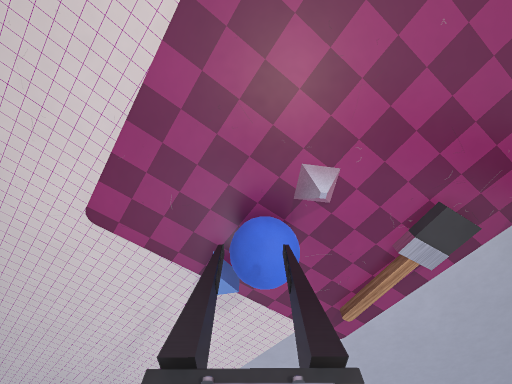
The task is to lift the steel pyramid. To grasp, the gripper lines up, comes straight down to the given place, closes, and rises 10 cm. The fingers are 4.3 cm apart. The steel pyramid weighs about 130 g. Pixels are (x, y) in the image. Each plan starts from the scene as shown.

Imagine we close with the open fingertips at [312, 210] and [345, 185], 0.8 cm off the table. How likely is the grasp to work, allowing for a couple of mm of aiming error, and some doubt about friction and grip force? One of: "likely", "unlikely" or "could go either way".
unlikely

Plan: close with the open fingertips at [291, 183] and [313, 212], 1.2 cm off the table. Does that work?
No.
